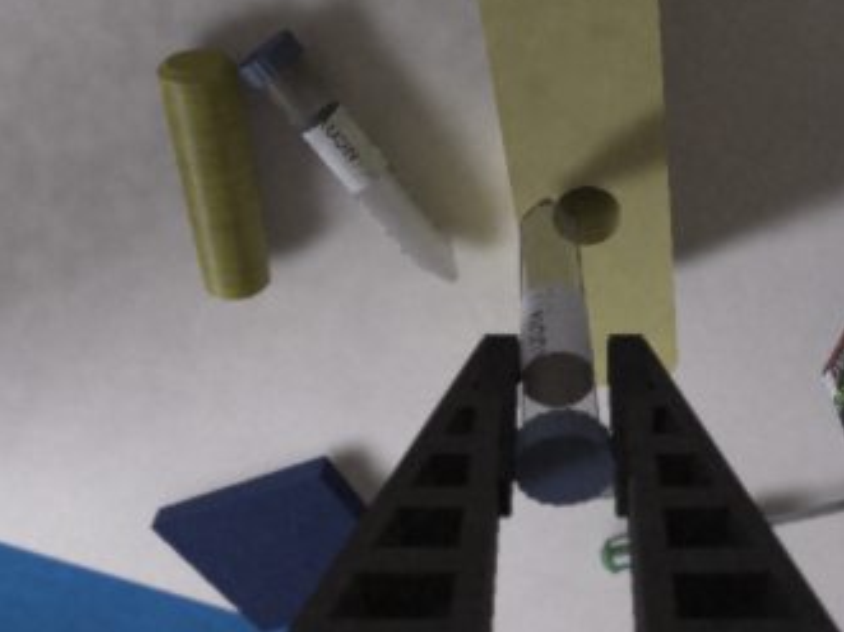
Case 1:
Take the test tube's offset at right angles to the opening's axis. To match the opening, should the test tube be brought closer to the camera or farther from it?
Farther
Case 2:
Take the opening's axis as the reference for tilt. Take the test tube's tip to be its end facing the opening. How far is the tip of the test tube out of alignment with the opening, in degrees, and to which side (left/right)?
2 degrees, left
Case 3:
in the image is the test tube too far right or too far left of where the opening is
too far left
